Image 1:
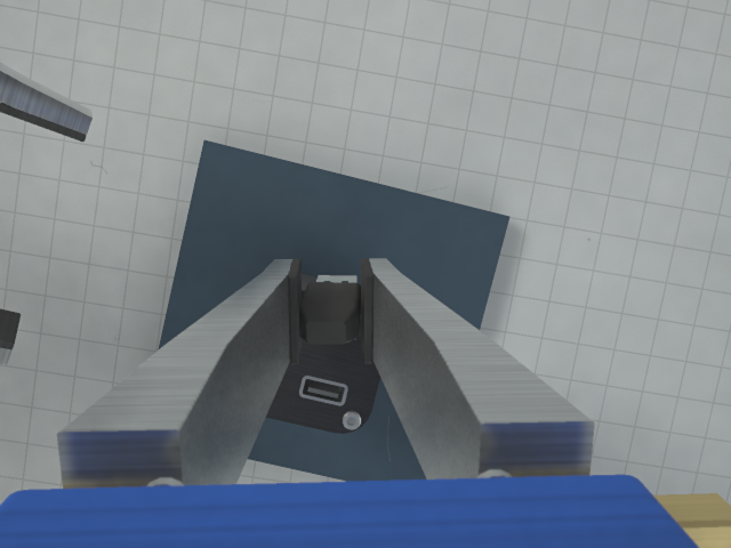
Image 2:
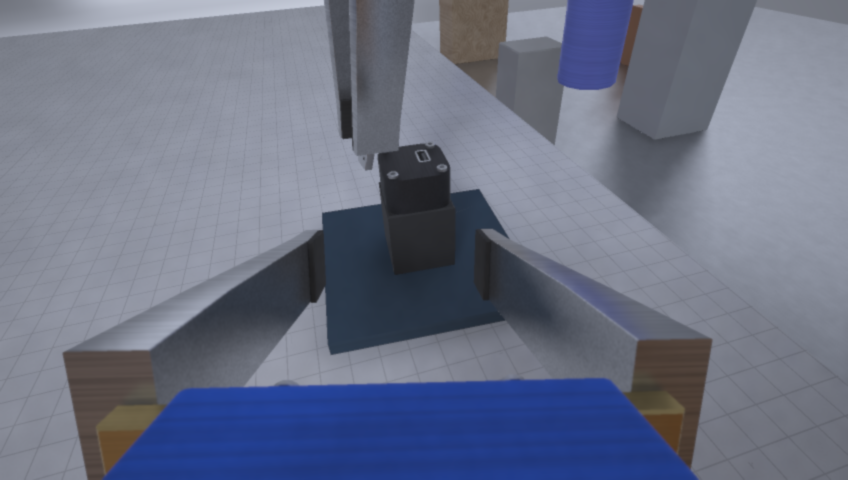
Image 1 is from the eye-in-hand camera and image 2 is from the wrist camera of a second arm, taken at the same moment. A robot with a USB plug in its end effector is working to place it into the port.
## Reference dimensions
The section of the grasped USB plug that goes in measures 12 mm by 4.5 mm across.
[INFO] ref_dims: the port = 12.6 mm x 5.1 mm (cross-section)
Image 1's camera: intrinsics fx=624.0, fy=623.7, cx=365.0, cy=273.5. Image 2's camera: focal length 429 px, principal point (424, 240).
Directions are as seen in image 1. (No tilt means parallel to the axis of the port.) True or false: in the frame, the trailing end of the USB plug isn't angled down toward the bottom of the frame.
False
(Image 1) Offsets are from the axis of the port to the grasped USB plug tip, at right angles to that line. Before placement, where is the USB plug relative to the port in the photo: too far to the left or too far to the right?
It's too far to the right.
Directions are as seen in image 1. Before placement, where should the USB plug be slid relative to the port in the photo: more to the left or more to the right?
It should be slid more to the left.
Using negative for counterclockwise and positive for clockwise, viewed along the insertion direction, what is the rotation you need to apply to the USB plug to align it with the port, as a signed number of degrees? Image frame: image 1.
+14°
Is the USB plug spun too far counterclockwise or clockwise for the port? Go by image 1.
Counterclockwise
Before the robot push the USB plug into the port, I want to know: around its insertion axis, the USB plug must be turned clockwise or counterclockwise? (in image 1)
Clockwise
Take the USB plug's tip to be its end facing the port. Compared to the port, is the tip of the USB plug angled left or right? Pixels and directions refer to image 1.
Right.
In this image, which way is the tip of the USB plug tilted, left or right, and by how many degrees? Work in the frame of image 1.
Right, 4 degrees
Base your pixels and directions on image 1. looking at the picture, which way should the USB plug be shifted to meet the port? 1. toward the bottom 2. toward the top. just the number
1
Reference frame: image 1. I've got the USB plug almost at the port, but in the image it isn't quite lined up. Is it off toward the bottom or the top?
top
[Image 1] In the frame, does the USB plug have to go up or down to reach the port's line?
It has to go down in the frame.
